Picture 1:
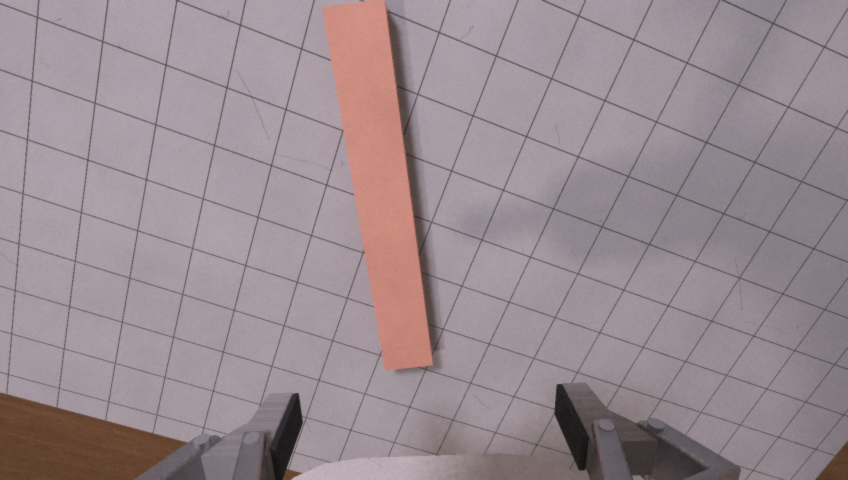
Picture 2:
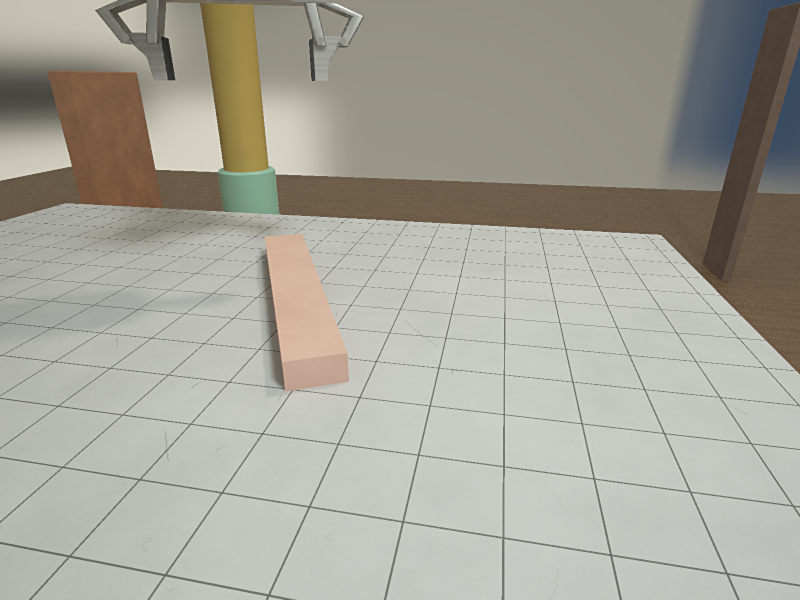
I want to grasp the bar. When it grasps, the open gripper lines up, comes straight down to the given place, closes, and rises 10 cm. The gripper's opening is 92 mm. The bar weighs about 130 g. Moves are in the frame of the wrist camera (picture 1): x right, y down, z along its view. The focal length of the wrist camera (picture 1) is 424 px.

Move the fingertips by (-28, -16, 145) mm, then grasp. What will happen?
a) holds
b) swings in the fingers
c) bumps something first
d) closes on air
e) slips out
a

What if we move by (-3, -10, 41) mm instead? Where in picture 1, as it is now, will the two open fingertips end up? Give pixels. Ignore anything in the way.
(321, 351) and (521, 344)
